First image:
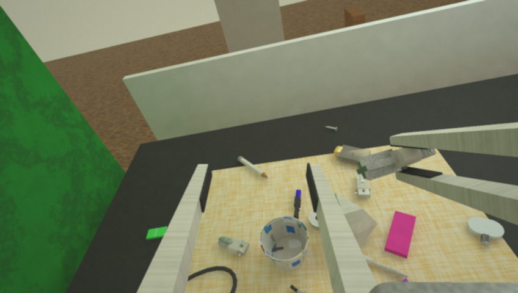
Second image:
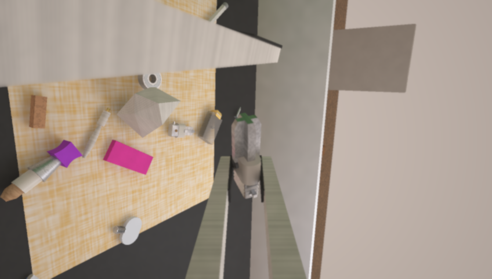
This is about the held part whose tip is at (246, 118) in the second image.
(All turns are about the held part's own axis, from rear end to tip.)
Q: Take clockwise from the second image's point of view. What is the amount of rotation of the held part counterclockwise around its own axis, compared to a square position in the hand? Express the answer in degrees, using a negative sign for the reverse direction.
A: 23
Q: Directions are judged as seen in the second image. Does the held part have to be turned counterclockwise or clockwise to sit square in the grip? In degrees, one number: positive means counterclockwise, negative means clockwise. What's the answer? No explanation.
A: -23
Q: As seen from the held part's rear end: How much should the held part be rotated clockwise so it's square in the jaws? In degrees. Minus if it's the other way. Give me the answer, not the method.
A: -23
